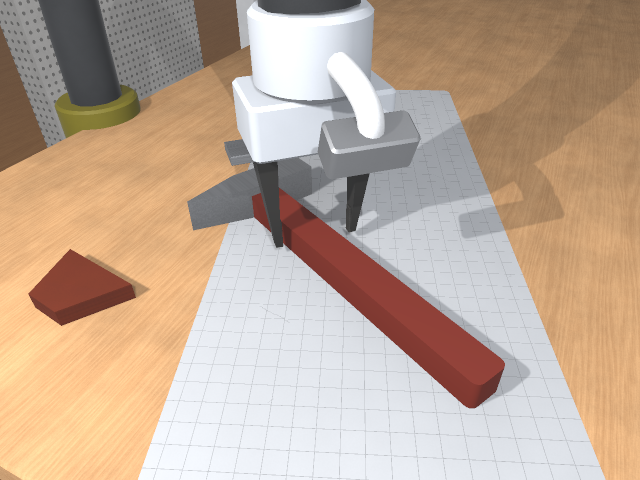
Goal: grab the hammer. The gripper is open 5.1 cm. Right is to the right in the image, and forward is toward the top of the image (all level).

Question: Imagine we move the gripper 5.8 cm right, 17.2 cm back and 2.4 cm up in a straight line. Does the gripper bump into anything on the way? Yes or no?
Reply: Yes
